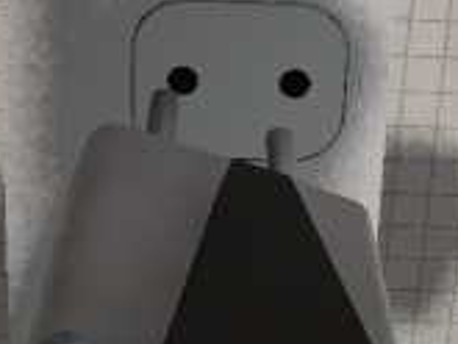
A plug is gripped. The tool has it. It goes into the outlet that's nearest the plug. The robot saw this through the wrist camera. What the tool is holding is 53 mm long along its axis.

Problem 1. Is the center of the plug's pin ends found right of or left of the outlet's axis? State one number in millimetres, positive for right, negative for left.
-2.6
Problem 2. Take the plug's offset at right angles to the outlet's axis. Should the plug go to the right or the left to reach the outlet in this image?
The right
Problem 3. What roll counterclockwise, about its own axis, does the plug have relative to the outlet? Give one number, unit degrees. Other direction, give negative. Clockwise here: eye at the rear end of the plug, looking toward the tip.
-20
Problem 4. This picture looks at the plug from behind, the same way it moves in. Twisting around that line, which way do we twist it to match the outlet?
Counterclockwise.
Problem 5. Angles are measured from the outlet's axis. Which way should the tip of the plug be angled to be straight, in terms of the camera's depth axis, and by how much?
Away from the camera, 8°
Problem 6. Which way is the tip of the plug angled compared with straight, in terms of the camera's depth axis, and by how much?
Toward the camera, 8°
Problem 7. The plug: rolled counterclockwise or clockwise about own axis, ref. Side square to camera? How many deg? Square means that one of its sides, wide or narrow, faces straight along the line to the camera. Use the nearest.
21 degrees clockwise
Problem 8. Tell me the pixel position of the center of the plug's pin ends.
(222, 117)
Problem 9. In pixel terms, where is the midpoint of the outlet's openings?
(238, 82)
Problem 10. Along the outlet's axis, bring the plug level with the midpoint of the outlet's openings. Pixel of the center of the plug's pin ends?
(223, 82)
